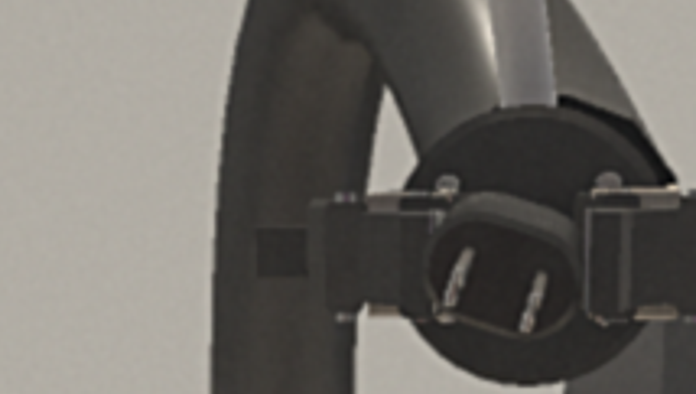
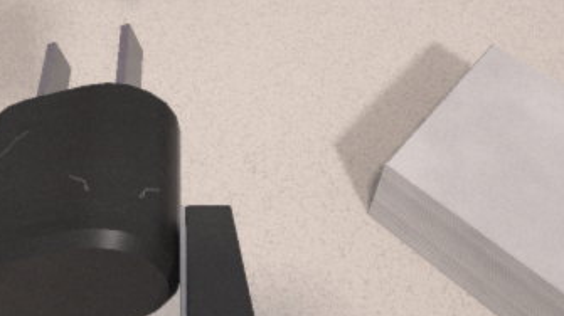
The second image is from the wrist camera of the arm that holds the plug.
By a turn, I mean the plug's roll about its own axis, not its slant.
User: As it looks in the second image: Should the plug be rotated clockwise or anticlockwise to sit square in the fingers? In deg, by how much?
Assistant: Clockwise, 18 deg
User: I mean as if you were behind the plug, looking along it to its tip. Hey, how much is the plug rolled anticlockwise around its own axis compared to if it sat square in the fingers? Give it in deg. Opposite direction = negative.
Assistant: +18
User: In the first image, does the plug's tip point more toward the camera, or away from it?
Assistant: Toward
